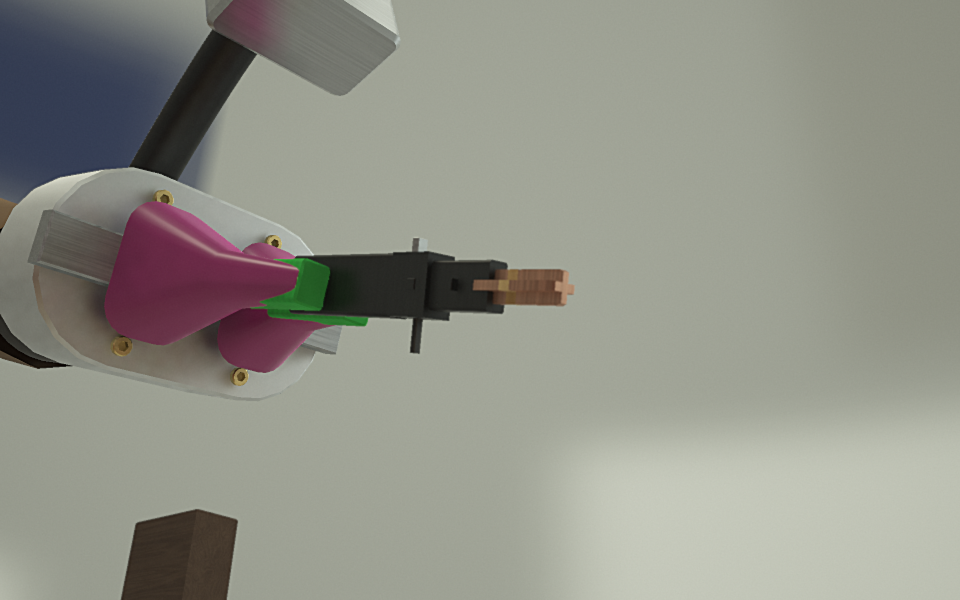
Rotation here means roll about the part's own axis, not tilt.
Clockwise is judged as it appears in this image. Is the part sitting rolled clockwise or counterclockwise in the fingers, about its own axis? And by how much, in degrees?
Counterclockwise, 10°

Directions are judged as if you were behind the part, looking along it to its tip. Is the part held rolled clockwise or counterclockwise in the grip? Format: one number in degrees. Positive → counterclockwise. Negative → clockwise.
-10

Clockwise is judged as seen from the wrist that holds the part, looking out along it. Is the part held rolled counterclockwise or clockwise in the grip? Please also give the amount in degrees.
Clockwise, 10°

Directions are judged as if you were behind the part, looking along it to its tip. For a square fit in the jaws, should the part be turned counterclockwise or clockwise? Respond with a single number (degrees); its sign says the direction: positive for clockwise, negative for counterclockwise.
-10
